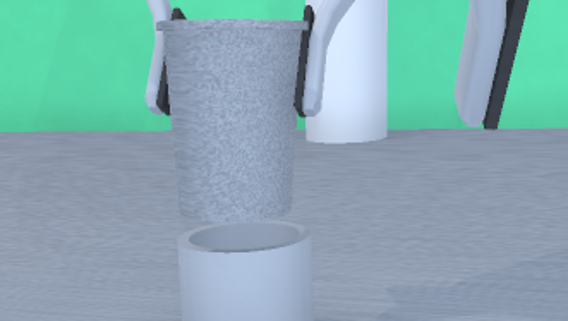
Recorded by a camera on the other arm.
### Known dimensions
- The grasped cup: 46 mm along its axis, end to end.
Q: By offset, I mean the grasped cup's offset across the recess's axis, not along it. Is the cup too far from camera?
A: No

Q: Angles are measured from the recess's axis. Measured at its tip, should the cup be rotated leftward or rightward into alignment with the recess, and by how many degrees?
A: Rightward, 2°

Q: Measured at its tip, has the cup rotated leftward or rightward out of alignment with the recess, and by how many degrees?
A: Leftward, 2°

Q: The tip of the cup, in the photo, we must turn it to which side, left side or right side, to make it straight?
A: right

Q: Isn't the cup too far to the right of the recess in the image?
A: No
